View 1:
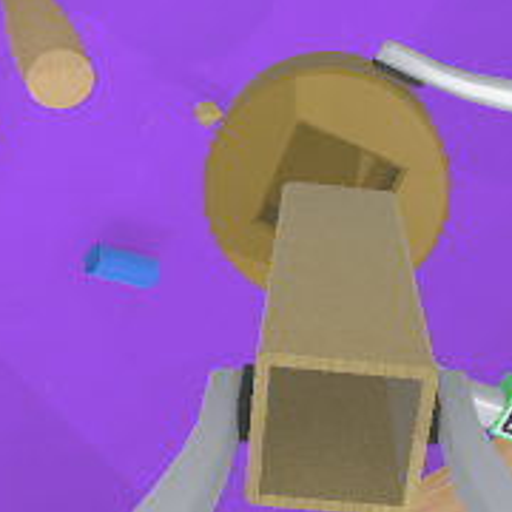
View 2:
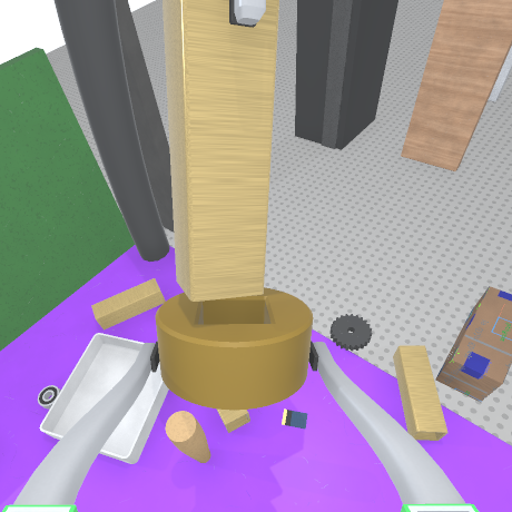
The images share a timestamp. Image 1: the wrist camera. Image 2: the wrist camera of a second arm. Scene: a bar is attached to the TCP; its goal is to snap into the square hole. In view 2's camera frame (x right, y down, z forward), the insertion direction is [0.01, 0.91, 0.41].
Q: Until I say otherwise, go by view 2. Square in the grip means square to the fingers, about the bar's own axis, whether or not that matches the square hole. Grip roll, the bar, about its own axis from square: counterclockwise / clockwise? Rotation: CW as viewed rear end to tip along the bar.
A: Clockwise
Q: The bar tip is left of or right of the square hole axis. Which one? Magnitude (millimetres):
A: Left, 7 mm
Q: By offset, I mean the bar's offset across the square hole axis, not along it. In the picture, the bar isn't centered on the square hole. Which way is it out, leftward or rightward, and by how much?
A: Leftward, 7 mm
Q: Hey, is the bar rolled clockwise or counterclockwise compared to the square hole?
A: Counterclockwise
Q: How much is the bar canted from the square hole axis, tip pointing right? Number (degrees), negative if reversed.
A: -1
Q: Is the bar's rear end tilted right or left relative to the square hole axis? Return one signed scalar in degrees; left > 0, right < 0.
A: -1
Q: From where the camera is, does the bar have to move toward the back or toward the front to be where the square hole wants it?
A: back
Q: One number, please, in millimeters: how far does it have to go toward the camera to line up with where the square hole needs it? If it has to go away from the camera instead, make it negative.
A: -5 mm
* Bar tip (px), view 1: [334, 239]
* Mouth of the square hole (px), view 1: [328, 196]
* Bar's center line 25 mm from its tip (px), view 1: [335, 273]
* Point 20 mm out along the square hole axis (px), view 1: [328, 220]
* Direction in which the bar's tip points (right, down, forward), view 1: [0.00, -0.41, 0.91]
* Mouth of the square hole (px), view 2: [234, 308]
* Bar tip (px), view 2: [217, 286]
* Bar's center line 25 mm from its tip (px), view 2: [217, 225]
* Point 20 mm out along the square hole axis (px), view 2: [234, 264]
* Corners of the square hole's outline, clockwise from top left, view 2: [202, 297], [264, 297], [272, 322], [197, 322]
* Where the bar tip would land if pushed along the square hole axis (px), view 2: [218, 313]
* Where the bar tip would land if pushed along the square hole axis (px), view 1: [334, 225]
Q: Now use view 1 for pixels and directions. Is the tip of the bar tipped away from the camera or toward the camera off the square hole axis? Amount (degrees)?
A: Away, 1°
